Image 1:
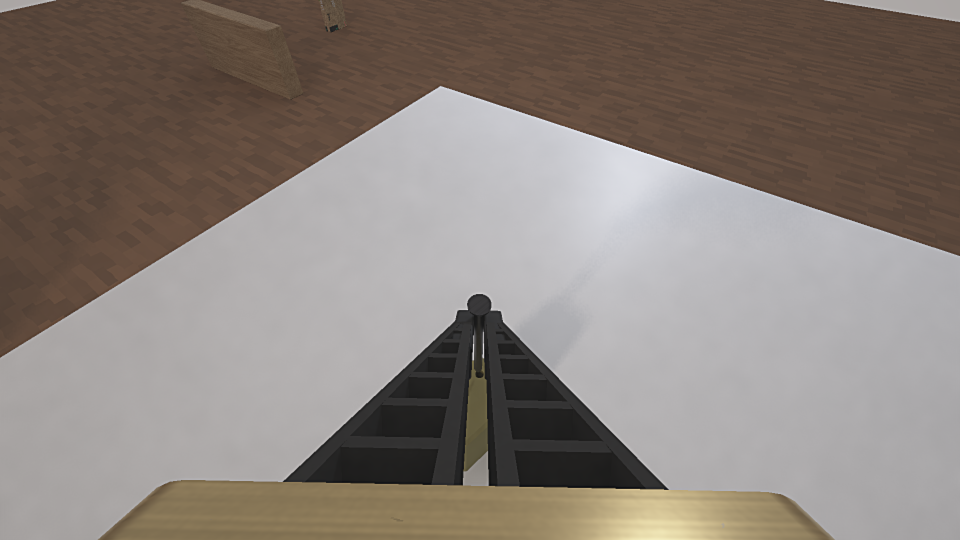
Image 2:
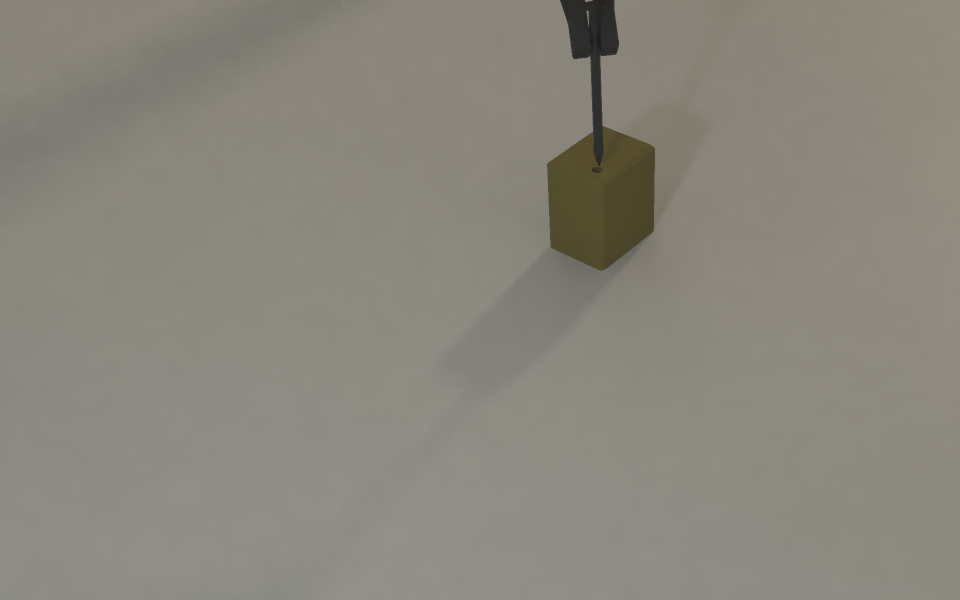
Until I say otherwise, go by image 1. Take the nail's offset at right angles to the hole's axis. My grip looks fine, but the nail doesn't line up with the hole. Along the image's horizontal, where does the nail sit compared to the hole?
To the left of it.
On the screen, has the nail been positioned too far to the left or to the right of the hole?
It has been positioned too far to the left.
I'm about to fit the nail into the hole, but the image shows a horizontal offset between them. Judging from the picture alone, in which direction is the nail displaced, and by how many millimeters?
Left, 1 mm.
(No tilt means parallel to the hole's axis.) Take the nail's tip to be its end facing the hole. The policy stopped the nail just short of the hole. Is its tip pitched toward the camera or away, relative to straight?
Its tip is pitched away from the camera.
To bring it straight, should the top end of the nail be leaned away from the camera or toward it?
Lean it 6 degrees away from the camera.
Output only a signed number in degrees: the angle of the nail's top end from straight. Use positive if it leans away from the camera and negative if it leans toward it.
-6
